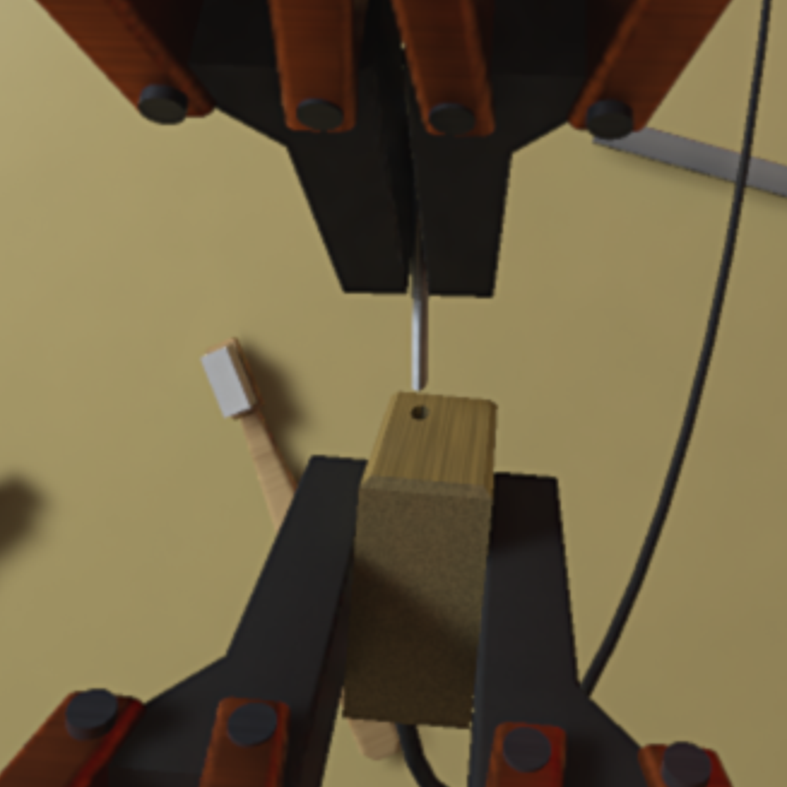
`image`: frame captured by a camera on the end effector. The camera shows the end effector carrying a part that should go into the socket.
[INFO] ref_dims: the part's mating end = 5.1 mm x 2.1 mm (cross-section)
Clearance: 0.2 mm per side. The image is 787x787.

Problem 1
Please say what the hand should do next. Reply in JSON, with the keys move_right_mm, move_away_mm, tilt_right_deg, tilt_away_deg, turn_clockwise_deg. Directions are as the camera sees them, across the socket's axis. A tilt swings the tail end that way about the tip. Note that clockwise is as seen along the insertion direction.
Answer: {"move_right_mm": 0.4, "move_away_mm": -1.5, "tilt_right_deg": 4, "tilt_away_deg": 6, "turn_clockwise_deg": 0}
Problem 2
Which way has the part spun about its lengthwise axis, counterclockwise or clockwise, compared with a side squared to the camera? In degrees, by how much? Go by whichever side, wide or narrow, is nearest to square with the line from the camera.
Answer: Can't tell exactly from this view: somewhere between 30° clockwise and 1° counterclockwise. I'd look again from closer, or from another side.
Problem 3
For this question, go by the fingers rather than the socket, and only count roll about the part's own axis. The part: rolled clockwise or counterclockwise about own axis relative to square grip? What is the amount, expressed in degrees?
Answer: Unclear from this view: somewhere between 17° clockwise and 15° counterclockwise. A closer look or another angle would help.
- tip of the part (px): (420, 383)
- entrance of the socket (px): (420, 412)
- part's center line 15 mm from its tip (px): (421, 281)
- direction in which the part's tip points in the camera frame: [-0.03, 0.97, 0.23]
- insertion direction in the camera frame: [-0.09, 0.99, 0.14]
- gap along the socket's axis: 3.6 mm
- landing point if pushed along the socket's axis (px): (417, 408)
